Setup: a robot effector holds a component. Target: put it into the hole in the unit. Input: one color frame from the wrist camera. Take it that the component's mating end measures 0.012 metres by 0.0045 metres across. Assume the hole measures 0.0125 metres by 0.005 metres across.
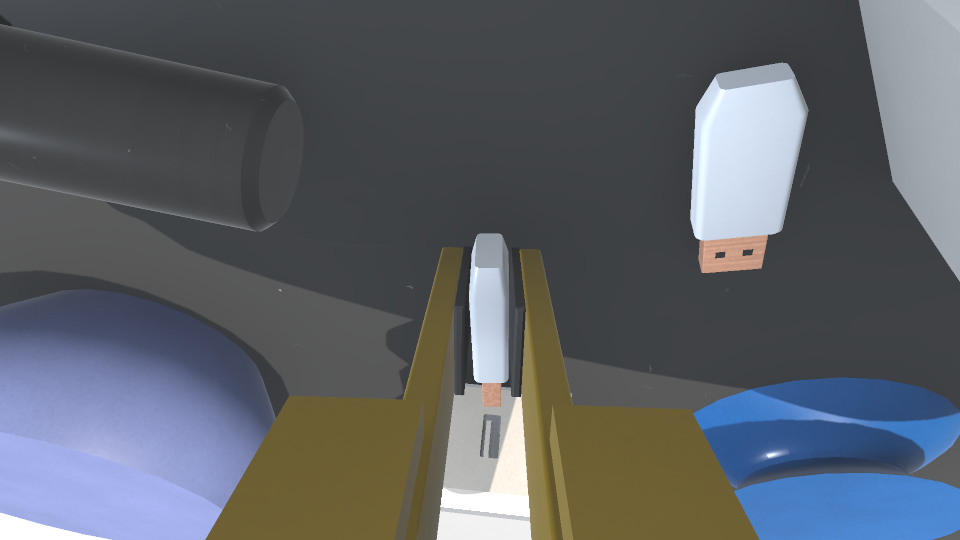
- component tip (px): (492, 387)
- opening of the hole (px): (490, 435)
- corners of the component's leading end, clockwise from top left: (484, 368), (501, 368), (501, 407), (482, 407)
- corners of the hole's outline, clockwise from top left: (483, 413), (501, 415), (498, 458), (479, 456)
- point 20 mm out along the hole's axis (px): (492, 401)
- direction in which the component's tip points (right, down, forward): [0.04, 0.76, 0.65]
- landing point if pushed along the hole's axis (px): (491, 423)
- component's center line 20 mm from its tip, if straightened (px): (494, 343)
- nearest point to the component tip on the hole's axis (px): (492, 400)
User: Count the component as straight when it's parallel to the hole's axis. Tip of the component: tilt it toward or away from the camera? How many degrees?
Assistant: Away, 7°
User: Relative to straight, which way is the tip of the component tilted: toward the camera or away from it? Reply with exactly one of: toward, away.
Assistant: toward
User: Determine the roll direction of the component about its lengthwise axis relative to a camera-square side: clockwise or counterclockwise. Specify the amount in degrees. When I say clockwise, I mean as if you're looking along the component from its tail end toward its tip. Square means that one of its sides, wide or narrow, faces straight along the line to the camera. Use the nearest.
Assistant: 2 degrees clockwise
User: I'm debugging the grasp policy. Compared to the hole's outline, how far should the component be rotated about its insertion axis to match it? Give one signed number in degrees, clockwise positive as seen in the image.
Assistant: 4°
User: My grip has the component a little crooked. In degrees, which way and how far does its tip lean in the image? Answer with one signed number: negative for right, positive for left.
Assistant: -2°
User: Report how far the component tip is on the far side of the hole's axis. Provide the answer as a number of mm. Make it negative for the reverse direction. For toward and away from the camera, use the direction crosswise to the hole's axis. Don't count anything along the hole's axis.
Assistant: +3.7
